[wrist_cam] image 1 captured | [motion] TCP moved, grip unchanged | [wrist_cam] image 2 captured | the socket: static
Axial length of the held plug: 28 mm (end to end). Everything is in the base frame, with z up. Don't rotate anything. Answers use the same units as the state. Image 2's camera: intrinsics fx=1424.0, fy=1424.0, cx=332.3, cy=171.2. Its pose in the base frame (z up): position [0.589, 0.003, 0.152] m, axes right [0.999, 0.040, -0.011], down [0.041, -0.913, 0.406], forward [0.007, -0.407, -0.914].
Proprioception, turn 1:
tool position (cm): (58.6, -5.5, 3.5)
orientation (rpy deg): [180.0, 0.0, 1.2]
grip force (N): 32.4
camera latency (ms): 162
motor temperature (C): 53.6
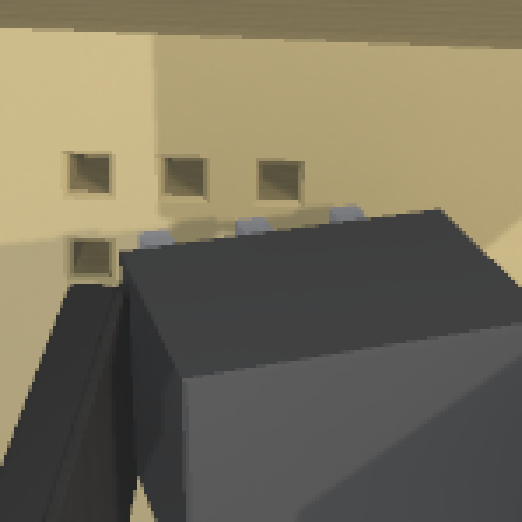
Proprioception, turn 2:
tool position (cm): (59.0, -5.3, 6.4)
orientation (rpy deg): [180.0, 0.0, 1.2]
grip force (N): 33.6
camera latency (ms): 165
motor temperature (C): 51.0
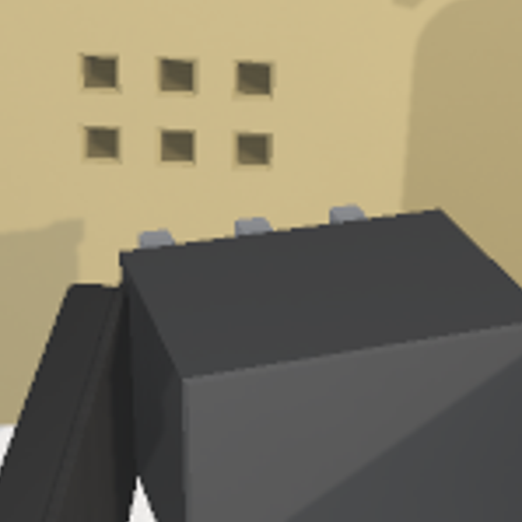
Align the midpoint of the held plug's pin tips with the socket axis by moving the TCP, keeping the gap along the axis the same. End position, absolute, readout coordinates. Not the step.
(58.0, -5.3, 6.4)
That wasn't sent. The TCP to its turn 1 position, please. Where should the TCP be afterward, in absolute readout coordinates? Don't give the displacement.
(58.6, -5.5, 3.5)
